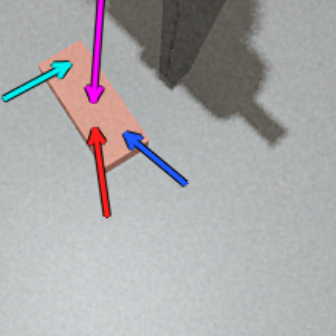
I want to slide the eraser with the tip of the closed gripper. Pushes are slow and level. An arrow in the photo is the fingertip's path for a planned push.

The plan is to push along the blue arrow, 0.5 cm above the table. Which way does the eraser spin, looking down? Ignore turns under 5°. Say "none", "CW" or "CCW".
none
